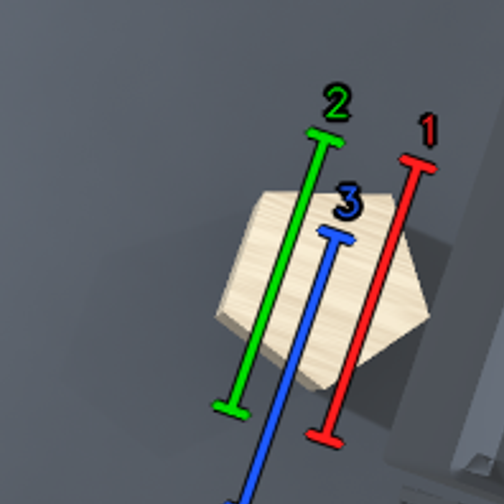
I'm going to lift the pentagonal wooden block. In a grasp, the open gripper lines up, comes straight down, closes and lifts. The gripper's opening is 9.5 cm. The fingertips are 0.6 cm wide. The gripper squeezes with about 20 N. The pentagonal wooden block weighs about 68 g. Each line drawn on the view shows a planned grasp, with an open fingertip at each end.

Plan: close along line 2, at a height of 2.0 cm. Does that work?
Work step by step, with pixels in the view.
Open fingertips: (231, 410) and (325, 137)
Way in: clear.
The fingers overlap it by 2.1 cm from their tips.
Width at the pads: 5.0 cm
Once gripped, the pads press on it about 20° from head-on.
Weight: about 68 g
Center of mass: (318, 285), 1.4 cm horizontally from the middle of where it's gripped
The pads can hold that.
Answer: Yes
